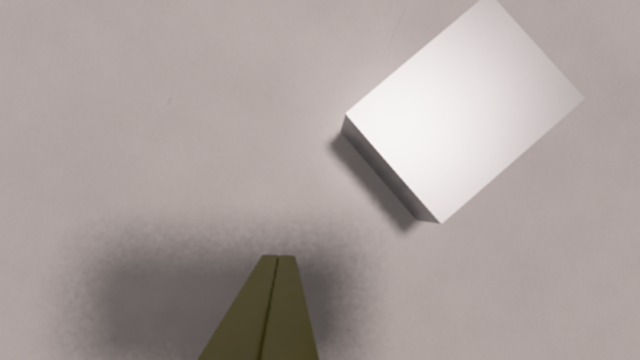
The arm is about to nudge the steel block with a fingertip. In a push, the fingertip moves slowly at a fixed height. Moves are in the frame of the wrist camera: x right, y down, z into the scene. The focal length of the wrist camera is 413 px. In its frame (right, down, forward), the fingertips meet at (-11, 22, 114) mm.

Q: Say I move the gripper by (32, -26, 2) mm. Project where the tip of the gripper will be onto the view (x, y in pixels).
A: (392, 163)

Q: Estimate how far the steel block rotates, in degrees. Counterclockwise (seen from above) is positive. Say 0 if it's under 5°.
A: 0

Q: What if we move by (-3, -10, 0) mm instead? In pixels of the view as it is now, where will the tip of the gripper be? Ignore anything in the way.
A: (268, 222)
